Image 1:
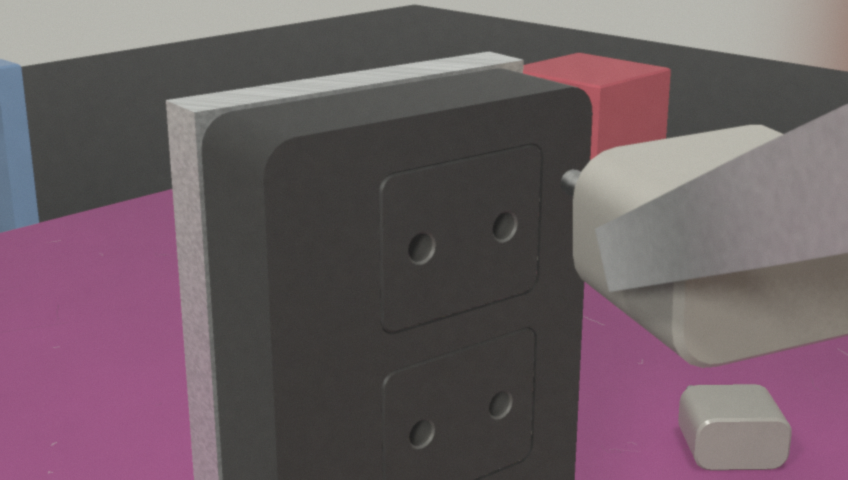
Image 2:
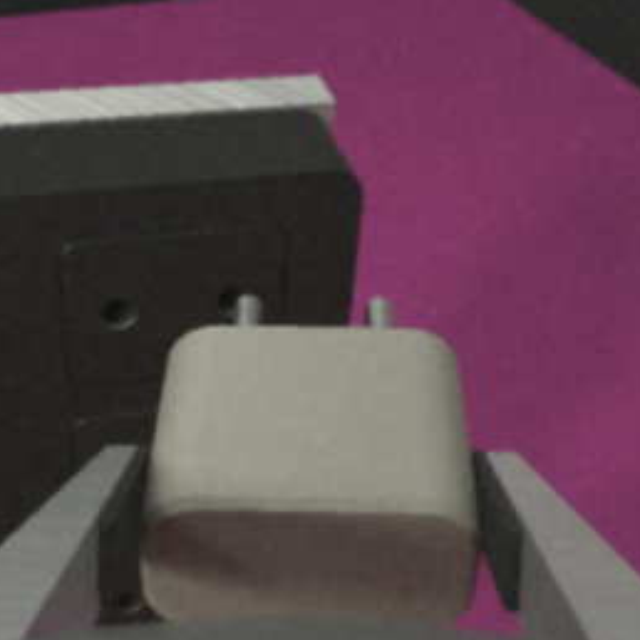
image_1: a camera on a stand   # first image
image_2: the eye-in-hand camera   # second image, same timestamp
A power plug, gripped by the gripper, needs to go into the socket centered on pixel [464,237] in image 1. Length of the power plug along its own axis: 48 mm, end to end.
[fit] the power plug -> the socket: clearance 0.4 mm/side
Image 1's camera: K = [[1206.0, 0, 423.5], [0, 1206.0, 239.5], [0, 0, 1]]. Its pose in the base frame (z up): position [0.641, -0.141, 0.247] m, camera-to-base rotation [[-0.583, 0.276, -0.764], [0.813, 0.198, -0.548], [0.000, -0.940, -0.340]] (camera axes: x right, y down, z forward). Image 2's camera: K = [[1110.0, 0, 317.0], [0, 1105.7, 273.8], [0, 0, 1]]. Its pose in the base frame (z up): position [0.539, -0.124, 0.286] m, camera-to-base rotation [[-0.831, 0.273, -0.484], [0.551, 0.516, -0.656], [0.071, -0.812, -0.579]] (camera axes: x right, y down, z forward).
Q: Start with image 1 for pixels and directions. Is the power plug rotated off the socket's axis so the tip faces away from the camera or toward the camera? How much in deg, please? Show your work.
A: If it were straight, the power plug would be seen about 49° from end-on
It's seen about 34° from end-on
Its back end leans 49 - 34 = 15° toward the camera, so its tip points away from the camera
Final answer: away, 15 deg
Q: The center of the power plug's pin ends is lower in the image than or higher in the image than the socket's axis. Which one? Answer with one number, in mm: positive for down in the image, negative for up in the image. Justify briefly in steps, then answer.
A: Tip at [621, 172], socket at [464, 237]
Gap along the axis ≈ 21.8 mm
Pushed straight in, it lands at [534, 145]
Its miss has a component of 110.9 px up in the image
Scale that way ≈ 5.56 px/mm
Offset = 110.9 / 5.56 = 19.9 mm
Final answer: -19.9
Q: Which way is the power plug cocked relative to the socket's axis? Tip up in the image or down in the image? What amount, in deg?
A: up, 8 deg
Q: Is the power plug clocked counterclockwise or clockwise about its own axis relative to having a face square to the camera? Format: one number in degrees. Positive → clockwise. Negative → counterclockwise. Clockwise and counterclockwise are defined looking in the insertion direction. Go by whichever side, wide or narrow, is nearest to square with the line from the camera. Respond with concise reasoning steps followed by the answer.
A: Across its tip, its midline runs from [621, 184] to [621, 160]
Square to the camera, that would run from [615, 183] to [627, 161]
So it's rolled about 35° counterclockwise
Final answer: -35
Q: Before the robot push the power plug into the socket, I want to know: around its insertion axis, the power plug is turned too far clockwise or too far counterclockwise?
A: Too far counterclockwise
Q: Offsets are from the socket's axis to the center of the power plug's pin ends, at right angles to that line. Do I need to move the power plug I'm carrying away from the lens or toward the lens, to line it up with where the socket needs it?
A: I need to move it toward the lens.
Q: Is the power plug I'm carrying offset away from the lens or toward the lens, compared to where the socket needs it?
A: It's offset away from the lens.
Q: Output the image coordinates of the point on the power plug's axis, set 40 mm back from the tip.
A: [762, 254]
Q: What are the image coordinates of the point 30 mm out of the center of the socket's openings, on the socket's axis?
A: [581, 287]
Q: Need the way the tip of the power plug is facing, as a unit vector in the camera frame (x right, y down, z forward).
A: [-0.35, -0.33, 0.88]
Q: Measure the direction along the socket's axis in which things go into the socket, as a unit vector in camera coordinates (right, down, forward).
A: [-0.60, -0.27, 0.75]
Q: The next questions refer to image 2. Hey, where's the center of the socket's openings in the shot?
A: [176, 307]
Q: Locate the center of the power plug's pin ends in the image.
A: [314, 306]
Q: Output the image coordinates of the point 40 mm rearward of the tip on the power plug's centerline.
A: [310, 518]
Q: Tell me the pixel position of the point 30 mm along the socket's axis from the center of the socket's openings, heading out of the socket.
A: [214, 432]
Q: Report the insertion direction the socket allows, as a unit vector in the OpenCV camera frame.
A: [-0.28, -0.57, 0.77]
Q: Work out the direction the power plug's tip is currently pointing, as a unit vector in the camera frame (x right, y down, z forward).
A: [0.01, -0.59, 0.81]
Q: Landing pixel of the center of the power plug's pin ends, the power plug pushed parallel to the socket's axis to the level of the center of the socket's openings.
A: [276, 225]
